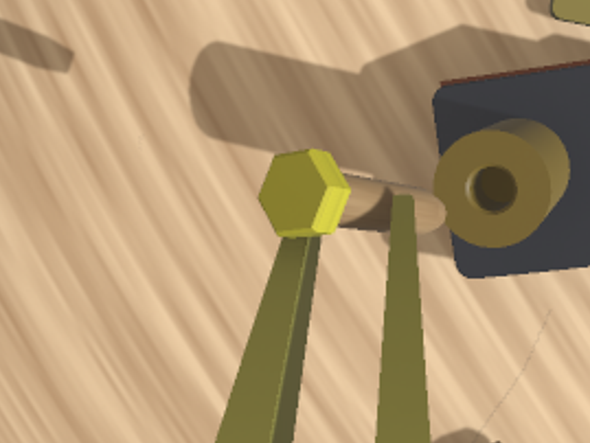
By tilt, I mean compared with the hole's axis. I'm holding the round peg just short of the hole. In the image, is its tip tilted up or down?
Down
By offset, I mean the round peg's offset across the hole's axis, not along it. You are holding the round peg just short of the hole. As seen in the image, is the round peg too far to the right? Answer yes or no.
No
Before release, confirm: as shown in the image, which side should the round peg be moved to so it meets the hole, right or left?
Right
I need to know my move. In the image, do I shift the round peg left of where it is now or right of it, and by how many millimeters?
Right of it, 5 mm
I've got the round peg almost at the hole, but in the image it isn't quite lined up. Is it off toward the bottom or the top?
bottom
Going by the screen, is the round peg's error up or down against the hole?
The error is down on the screen.
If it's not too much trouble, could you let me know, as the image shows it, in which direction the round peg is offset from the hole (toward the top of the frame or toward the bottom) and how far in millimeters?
Toward the bottom of the frame, 1 mm
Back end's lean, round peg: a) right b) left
b
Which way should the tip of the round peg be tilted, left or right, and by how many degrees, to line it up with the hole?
Left, 16 degrees
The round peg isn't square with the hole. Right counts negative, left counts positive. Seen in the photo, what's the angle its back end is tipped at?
16°
